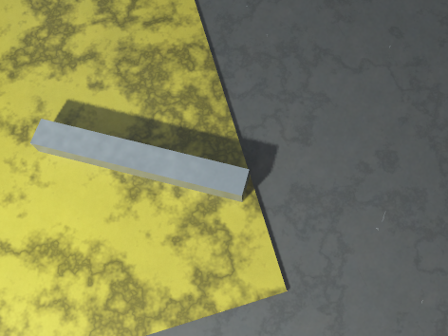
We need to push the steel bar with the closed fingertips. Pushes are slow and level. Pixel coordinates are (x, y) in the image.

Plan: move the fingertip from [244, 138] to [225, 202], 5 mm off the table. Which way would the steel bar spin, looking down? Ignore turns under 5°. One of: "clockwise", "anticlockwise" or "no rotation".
clockwise
